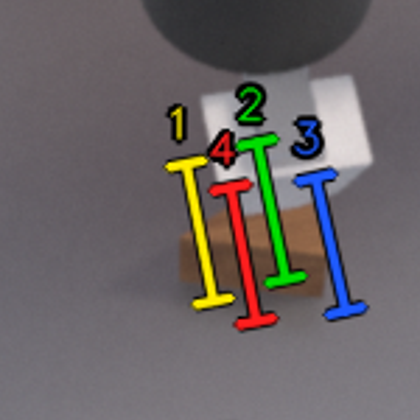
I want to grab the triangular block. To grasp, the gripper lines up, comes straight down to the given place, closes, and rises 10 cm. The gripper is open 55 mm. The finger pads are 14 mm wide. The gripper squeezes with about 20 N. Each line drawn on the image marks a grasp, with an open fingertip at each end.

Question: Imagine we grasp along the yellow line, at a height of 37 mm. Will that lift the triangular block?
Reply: No
